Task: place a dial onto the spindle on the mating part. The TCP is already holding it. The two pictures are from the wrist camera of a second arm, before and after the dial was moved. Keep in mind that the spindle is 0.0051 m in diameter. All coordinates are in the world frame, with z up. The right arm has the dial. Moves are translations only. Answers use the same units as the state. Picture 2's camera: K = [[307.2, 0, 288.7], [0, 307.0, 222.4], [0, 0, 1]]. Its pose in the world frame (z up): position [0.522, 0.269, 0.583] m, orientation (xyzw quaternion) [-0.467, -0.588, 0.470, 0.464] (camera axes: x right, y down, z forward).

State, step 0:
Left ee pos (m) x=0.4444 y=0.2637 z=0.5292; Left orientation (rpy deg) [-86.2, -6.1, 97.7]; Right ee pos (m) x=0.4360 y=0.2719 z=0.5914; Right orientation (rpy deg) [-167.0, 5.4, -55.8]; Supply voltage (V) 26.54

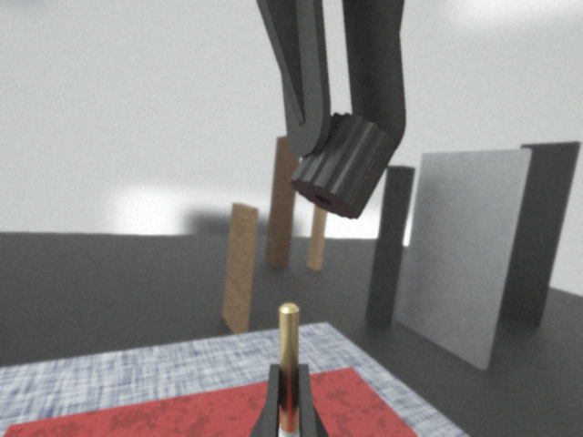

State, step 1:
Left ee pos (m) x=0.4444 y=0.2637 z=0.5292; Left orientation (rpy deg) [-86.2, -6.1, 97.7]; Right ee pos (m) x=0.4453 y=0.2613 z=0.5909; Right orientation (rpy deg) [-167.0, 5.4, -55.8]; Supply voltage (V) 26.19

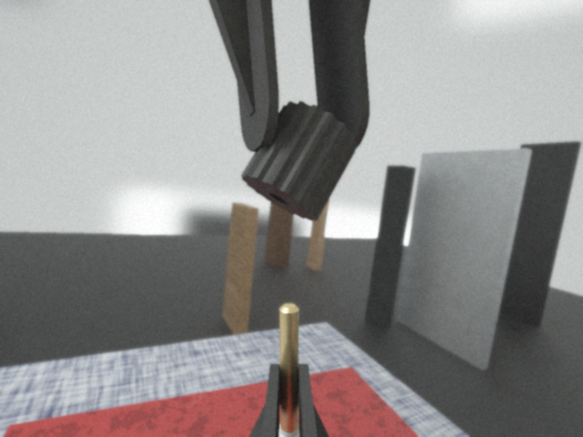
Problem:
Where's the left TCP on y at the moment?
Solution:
0.2637

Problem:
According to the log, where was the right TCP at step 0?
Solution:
x=0.4360 y=0.2719 z=0.5914

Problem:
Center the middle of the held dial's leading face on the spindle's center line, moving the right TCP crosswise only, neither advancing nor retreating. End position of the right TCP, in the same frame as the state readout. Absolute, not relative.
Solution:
x=0.4423 y=0.2634 z=0.5912

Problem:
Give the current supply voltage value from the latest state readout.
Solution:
26.19 V
